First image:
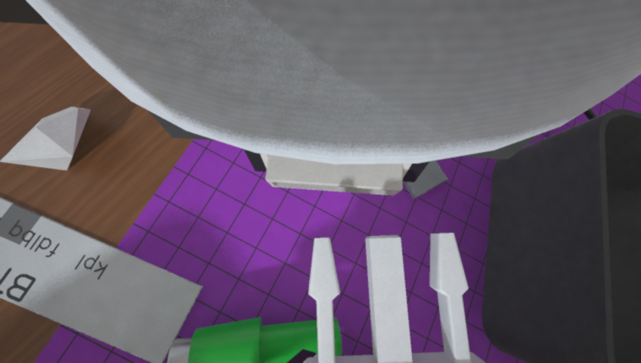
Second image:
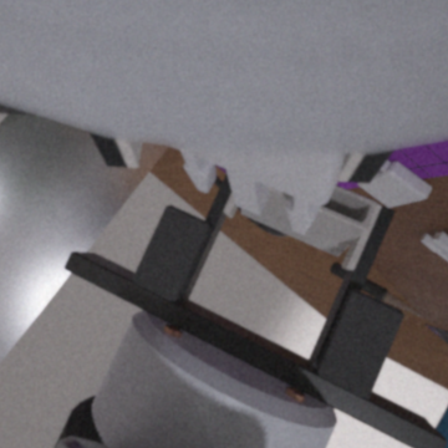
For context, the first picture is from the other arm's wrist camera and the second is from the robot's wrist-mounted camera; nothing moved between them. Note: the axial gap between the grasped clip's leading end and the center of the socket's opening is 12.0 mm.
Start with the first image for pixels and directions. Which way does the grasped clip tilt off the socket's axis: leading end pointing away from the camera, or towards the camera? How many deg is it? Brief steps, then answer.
If it were straight, the grasped clip would be seen about 88° from end-on
It's seen about 90° from end-on
Its rear end leans 90 - 88 = 2° away from the camera, so its leading end points towards the camera
So: 2 degrees towards
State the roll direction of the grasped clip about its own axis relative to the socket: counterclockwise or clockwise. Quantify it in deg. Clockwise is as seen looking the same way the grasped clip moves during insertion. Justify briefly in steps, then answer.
Across its leading end, its midline runs from [314, 238] to [449, 233]
Matched to the socket, that would run from [314, 238] to [450, 233]
So it's rolled about 2° clockwise
So: 2 degrees clockwise
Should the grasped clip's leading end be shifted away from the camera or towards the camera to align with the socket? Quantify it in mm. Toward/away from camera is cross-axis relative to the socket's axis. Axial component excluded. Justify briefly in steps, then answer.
The first image: leading end at [382, 235], socket at [332, 188]
The second image: leading end at [252, 202], socket at [309, 189]
Let g be the gap along the axis, d the offset away from the first image's camera, and s the offset to the right in the first image
s ≈ 12.3 mm
In the first image it looks 9.3 mm out along the axis: 0.98 g + 0.18 d - 0.02 s = 9.3
In the second image it looks -8.3 mm out along the axis: 0.37 g + 0.92 d - 0.09 s = -8.3
Solving: g = 12.1 mm, d = -12.7 mm
So: 12.7 mm away
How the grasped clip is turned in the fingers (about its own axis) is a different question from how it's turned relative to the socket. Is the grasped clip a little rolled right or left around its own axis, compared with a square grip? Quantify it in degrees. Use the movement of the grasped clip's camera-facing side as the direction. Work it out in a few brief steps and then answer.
Across its leading end, its midline runs from [314, 238] to [449, 233]
Square in the fingers, that would run from [320, 238] to [456, 232]
So it's rolled about 23° right
So: 23 degrees right
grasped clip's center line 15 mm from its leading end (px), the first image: [388, 311]
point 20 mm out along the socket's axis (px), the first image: [327, 264]
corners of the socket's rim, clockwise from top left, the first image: [271, 182], [396, 190], [391, 194], [275, 186]
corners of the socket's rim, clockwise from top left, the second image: [258, 157], [371, 204], [363, 224], [249, 175]
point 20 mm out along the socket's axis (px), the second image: [322, 159]
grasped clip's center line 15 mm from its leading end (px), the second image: [248, 176]
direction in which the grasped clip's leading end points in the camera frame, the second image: [0.16, 0.37, 0.91]
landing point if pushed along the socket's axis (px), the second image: [250, 216]
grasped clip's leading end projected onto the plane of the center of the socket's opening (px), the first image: [383, 180]
